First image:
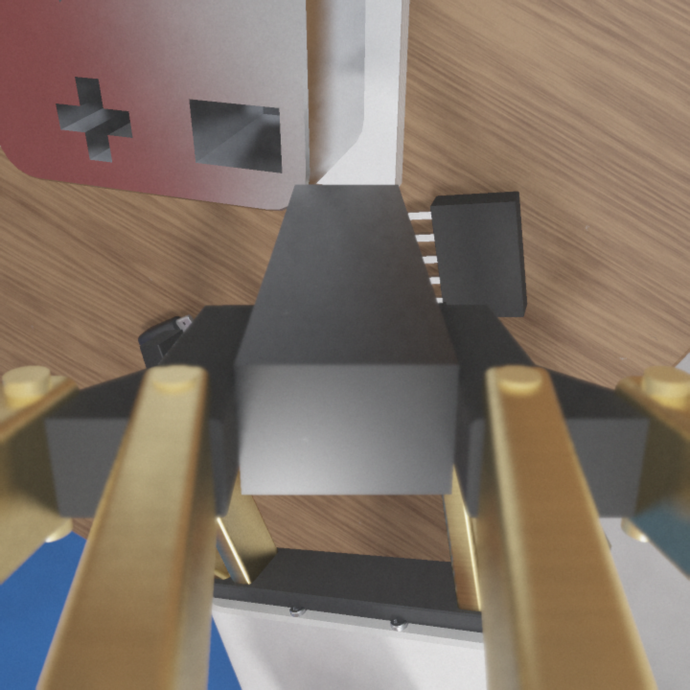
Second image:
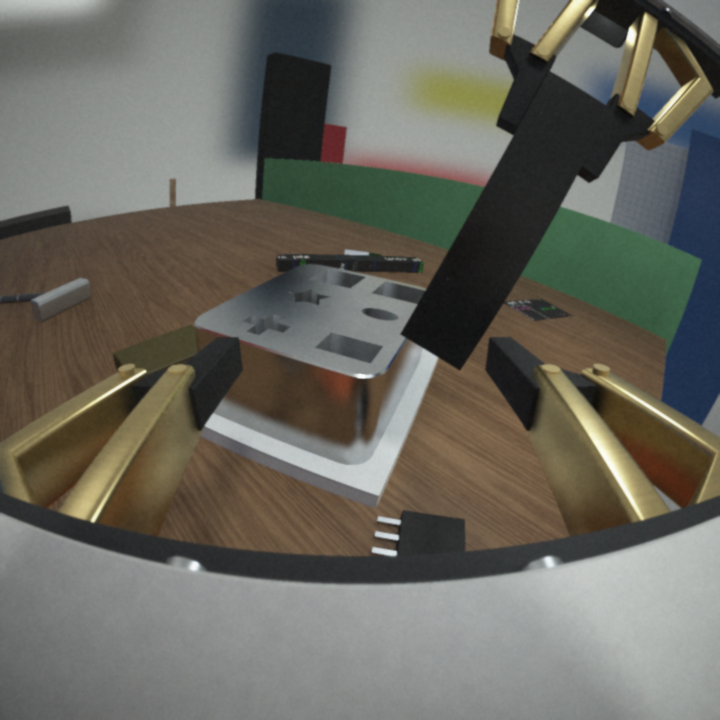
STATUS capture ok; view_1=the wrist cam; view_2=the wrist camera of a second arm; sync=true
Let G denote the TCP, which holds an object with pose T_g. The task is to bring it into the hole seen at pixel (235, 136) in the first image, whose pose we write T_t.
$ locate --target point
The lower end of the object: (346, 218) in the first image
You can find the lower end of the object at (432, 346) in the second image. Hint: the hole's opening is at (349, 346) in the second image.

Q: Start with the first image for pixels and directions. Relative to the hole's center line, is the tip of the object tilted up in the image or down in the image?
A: down

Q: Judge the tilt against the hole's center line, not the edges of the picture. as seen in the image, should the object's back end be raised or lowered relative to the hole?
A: it should be lowered.

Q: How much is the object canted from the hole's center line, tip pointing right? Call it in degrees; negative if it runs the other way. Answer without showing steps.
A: -18

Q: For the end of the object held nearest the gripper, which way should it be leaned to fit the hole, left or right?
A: left

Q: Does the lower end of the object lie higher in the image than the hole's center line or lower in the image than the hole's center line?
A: lower

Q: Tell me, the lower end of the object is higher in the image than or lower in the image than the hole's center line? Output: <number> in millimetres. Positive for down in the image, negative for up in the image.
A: 12
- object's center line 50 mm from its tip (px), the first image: (346, 278)
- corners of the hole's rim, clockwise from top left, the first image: (188, 99), (279, 108), (282, 173), (195, 162)
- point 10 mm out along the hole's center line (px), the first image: (219, 148)
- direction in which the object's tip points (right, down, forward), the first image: [0.00, -0.37, 0.93]
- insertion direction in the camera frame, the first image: [0.31, -0.52, 0.80]
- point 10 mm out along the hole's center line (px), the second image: (352, 326)
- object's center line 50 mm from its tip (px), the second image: (502, 228)
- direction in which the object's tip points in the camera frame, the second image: [-0.46, 0.81, 0.36]
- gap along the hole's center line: 16 mm
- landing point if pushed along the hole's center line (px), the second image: (423, 382)
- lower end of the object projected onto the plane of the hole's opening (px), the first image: (365, 194)
